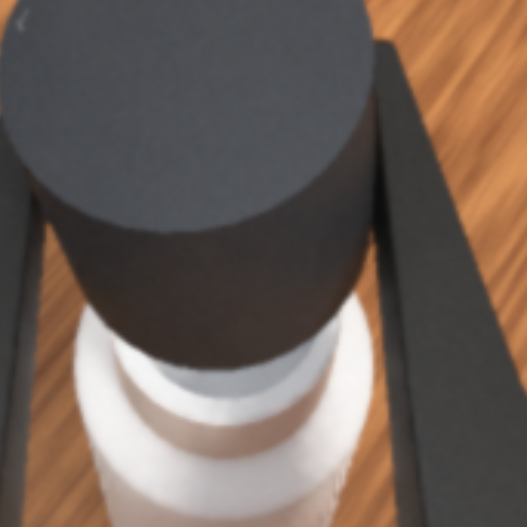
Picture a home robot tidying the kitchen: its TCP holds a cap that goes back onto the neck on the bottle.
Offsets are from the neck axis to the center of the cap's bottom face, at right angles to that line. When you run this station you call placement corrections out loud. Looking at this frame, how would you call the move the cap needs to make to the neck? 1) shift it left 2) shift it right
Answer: 2

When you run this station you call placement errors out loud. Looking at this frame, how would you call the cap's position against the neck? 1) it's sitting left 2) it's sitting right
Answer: 1

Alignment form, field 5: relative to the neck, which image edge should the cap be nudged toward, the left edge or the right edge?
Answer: Right edge

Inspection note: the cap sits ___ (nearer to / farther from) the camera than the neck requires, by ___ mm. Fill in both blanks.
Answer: Farther from, 1.4 mm

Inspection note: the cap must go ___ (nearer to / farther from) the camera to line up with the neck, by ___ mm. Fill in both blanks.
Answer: Nearer to, 1.4 mm

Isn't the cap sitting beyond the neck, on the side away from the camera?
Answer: Yes

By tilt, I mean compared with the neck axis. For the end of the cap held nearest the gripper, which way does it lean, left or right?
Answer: left

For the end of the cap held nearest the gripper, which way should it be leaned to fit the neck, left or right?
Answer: right
